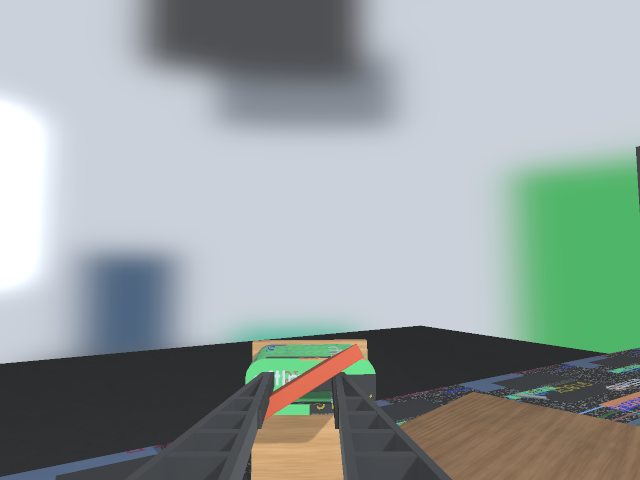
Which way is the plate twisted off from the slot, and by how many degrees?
Counterclockwise, 29°
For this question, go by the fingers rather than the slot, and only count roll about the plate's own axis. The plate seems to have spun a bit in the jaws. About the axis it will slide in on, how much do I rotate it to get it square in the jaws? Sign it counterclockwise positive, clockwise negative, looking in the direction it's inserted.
-31°
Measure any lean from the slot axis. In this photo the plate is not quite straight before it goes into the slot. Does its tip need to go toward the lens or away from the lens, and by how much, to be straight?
Toward the lens, 16°
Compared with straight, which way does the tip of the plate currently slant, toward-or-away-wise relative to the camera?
Away from the camera
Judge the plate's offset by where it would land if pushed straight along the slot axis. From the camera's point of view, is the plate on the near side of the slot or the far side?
The near side.
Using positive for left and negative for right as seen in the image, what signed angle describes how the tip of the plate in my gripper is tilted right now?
7°
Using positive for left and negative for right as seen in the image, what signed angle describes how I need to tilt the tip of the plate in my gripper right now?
-7°
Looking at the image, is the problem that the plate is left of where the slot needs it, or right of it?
It's left of it.
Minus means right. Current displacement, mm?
15.3 mm
